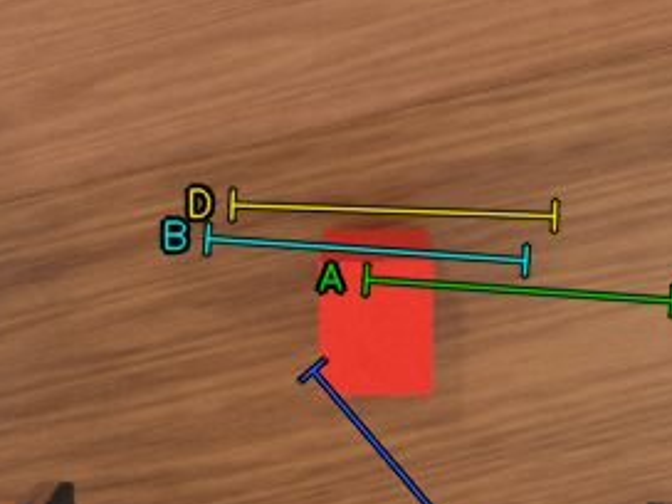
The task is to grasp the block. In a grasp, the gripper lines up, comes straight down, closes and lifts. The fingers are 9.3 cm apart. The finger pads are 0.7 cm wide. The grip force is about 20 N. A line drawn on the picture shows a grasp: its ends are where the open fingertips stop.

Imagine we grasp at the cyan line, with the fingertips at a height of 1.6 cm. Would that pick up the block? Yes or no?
Yes
